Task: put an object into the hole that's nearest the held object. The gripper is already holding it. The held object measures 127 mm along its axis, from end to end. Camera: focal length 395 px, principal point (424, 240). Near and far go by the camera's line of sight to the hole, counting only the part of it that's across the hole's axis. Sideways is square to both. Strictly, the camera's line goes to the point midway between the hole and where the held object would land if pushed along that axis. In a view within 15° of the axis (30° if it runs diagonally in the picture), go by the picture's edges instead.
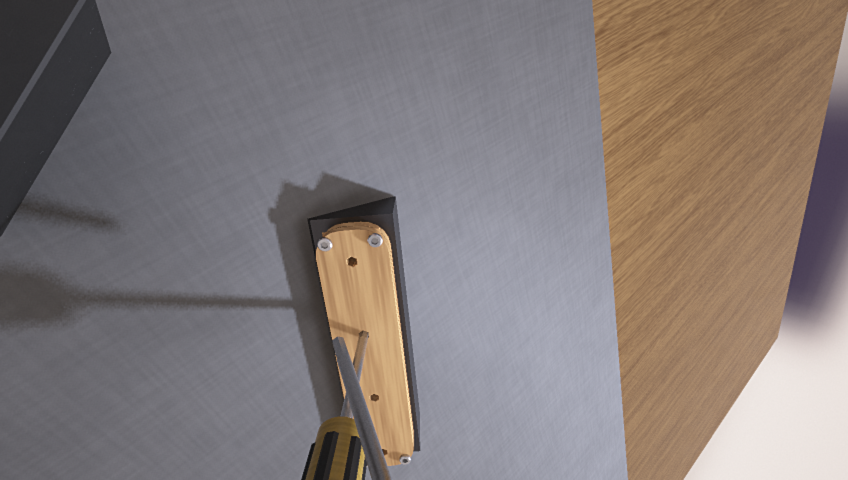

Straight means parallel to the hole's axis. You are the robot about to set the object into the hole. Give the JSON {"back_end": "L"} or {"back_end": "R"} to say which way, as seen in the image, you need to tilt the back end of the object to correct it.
{"back_end": "L"}
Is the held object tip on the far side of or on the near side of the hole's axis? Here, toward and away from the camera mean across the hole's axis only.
Far side
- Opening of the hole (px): (351, 261)
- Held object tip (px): (337, 340)
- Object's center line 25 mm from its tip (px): (353, 390)
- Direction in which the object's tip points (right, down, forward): [-0.38, -0.41, 0.83]
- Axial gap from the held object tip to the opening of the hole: 44 mm
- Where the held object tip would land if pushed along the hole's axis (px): (355, 283)
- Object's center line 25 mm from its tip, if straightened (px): (322, 390)
